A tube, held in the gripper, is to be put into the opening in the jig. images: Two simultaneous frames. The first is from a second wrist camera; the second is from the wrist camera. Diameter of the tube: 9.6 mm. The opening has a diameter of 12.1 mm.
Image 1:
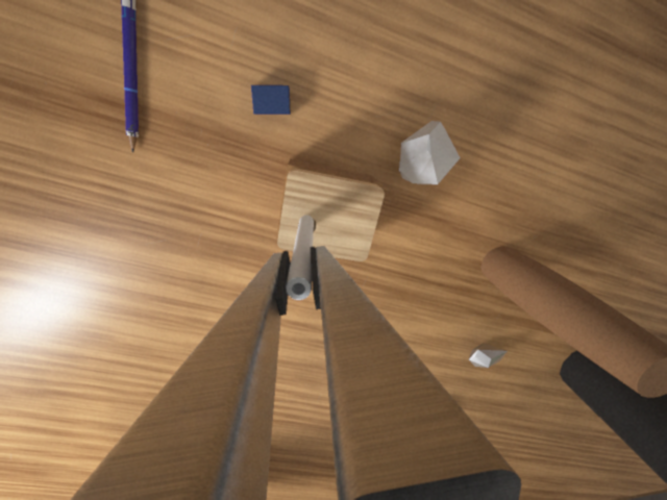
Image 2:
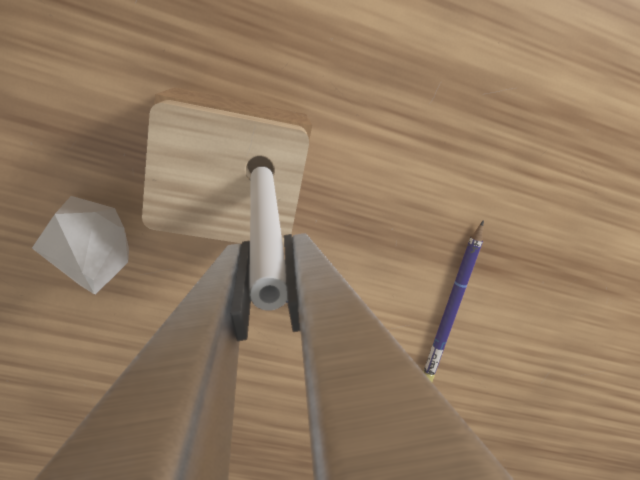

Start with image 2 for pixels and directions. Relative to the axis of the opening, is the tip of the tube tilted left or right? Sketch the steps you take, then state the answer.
Tip at [261, 177]
50 mm back along its center line: [264, 220]
If it were straight, that would be at [258, 215]
The difference has a component of 5.9 px right
At about 3.01 px/mm, that's 5.9 / 3.01 = 2.0 mm
Its rear end leans asin(2.0 / 50) = 2° that way, so its tip points left
Final answer: left
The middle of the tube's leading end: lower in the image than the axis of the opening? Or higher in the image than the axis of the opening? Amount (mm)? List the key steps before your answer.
Tip at [261, 177], opening at [259, 170]
Gap along the axis ≈ 0.4 mm
Pushed straight in, it lands at [261, 177]
Its miss has a component of 7.3 px toward the bottom of the picture
Scale that way ≈ 2.27 px/mm
Offset = 7.3 / 2.27 = 3.2 mm
Final answer: lower, 3.2 mm
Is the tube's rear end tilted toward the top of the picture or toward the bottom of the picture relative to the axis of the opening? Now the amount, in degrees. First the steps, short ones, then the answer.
Tip at [261, 177]
50 mm back along its center line: [264, 220]
If it were straight, that would be at [258, 215]
The difference has a component of 5.2 px toward the bottom of the picture
At about 2.83 px/mm, that's 5.2 / 2.83 = 1.8 mm
Its rear end leans asin(1.8 / 50) = 2° that way, so its tip points toward the top of the picture
Final answer: down, 2 degrees
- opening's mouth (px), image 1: [307, 226]
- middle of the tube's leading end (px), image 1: [306, 221]
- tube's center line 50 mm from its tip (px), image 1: [303, 246]
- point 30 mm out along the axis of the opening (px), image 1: [308, 241]
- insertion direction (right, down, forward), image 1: [-0.09, -0.38, 0.92]
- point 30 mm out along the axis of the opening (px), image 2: [257, 189]
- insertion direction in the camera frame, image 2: [-0.09, -0.38, 0.92]
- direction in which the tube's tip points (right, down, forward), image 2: [-0.13, -0.41, 0.90]
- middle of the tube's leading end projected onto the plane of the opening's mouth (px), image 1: [306, 221]
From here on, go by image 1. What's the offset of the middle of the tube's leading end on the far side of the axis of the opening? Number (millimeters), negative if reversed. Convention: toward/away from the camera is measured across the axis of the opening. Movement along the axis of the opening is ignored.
-3.2
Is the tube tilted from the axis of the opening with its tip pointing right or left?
right
